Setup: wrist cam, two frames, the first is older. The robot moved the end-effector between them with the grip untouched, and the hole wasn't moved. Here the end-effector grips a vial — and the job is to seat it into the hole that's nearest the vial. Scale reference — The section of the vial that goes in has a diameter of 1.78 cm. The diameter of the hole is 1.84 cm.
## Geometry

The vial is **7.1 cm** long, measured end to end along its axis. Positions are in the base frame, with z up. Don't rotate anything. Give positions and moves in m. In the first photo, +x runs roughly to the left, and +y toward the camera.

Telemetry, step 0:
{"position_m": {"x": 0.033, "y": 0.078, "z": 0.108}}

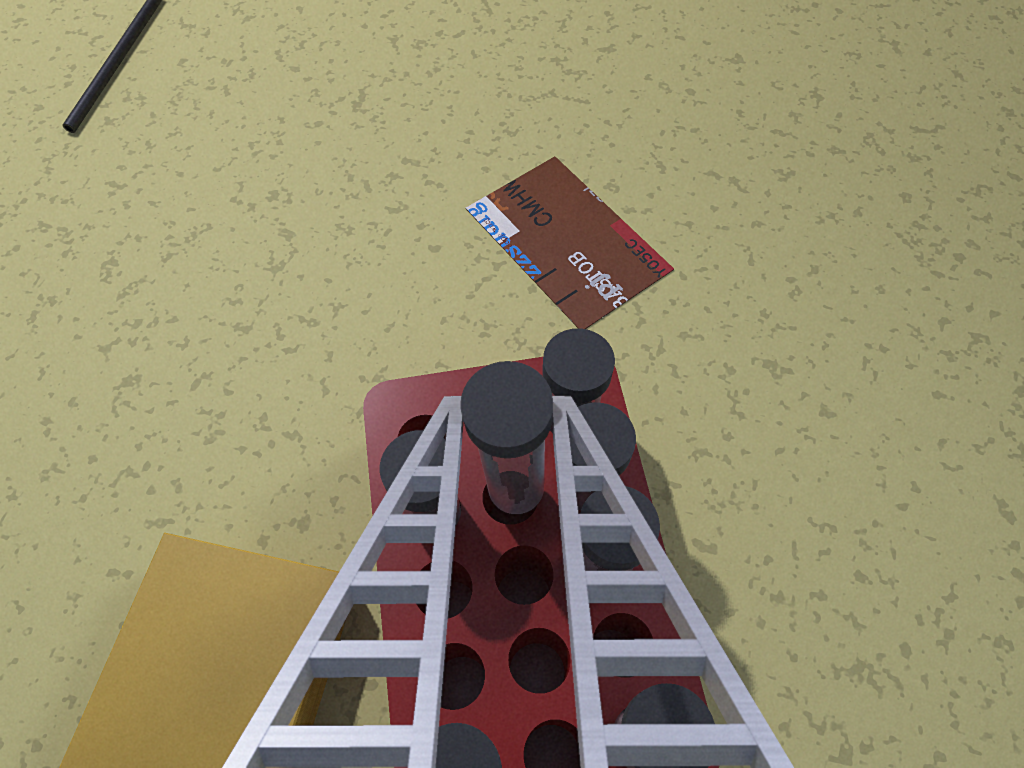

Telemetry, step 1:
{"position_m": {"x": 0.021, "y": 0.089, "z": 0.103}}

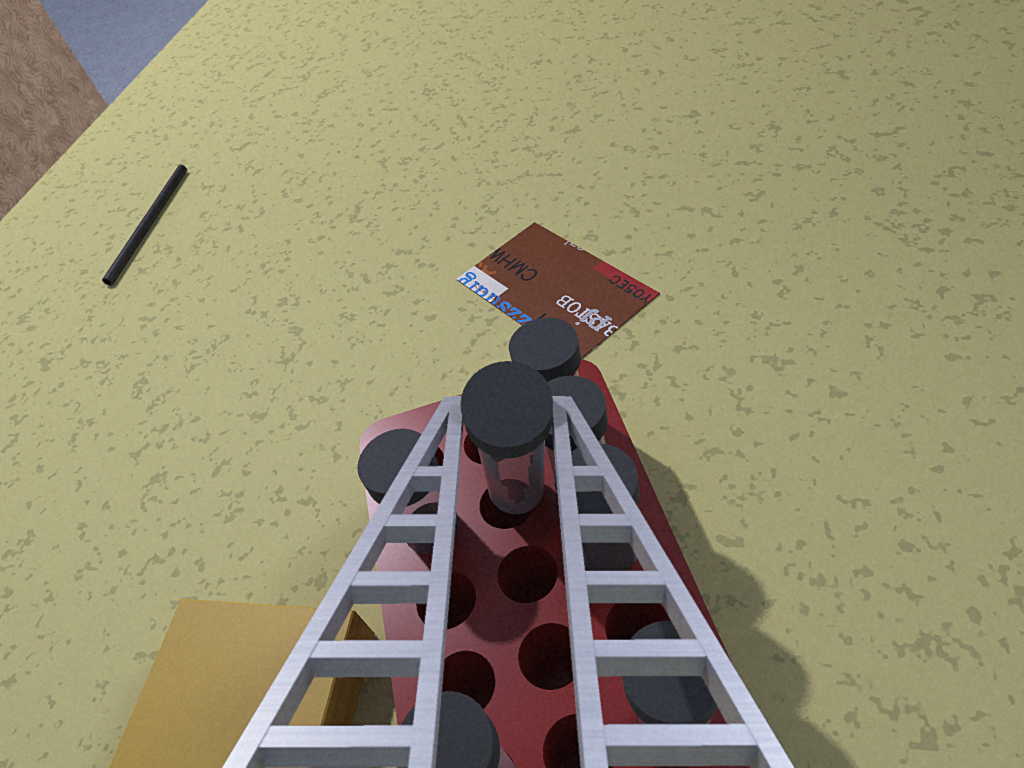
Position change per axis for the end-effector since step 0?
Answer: {"x": -0.012, "y": 0.011, "z": -0.005}
